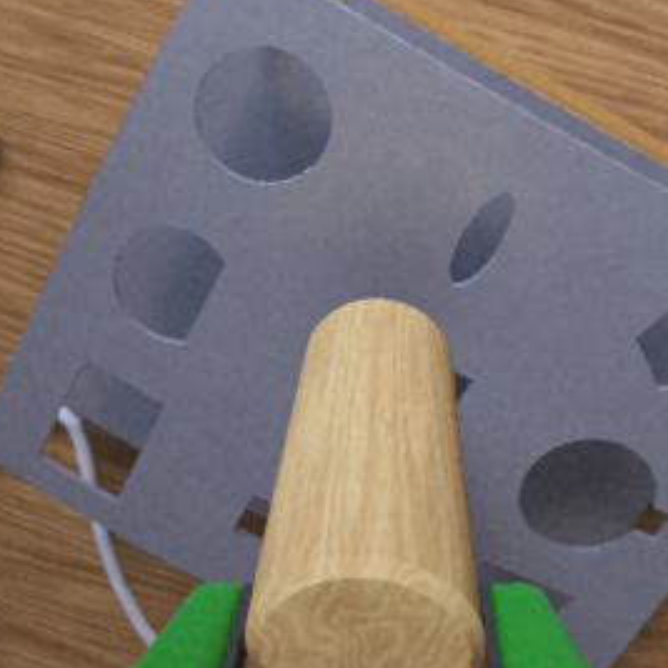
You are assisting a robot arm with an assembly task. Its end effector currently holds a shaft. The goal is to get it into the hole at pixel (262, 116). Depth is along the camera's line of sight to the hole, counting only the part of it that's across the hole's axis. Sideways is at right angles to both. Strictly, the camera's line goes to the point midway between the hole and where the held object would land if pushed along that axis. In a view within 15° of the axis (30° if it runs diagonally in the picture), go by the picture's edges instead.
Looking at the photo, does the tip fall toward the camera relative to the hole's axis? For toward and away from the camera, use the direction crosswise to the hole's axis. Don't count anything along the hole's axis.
No
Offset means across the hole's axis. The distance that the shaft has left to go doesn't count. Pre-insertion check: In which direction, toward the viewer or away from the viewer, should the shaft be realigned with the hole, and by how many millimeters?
Toward the viewer, 30 mm
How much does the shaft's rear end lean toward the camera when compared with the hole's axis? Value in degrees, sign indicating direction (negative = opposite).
+1
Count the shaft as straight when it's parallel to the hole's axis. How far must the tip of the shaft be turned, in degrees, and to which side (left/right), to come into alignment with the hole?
2 degrees, right
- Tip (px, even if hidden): (379, 363)
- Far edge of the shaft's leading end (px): (355, 413)
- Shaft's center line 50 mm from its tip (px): (372, 487)
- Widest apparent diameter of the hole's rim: 142 px
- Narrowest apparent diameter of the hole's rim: 133 px
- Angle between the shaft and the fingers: 3°
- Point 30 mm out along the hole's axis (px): (233, 144)
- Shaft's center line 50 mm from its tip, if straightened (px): (357, 487)
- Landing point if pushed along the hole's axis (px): (388, 313)
